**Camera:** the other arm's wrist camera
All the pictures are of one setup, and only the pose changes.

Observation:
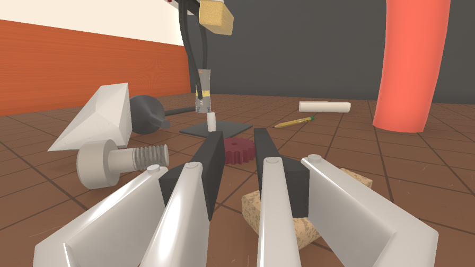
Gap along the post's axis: 1 mm

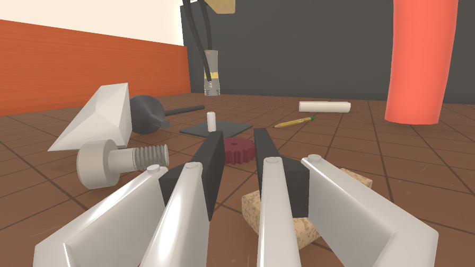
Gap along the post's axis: 24 mm

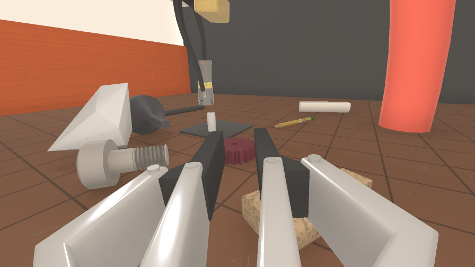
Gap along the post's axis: 12 mm

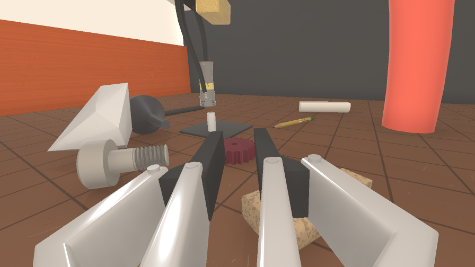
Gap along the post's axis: 10 mm

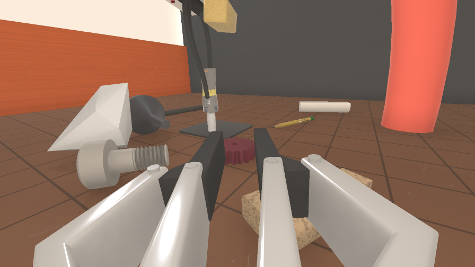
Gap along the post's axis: 1 mm

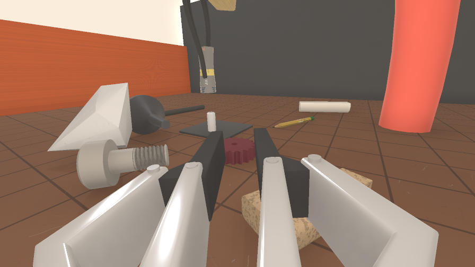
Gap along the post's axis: 29 mm

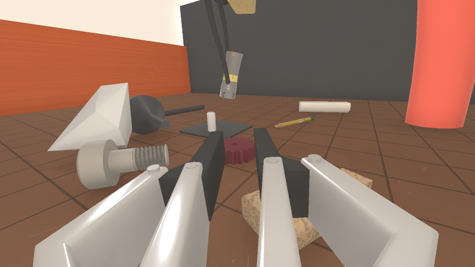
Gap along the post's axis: 22 mm

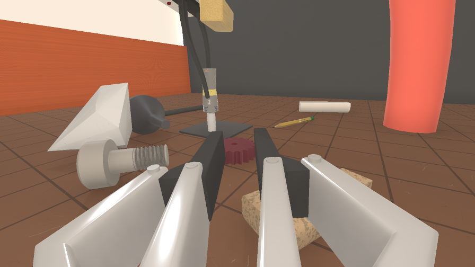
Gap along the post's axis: 2 mm
